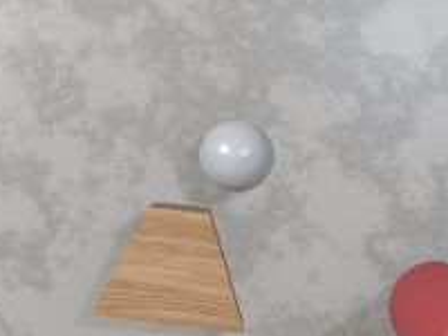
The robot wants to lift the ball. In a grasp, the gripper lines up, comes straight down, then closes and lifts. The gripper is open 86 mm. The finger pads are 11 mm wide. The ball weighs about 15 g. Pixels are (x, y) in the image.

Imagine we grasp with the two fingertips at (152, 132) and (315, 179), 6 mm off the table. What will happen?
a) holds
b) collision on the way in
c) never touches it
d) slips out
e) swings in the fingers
a
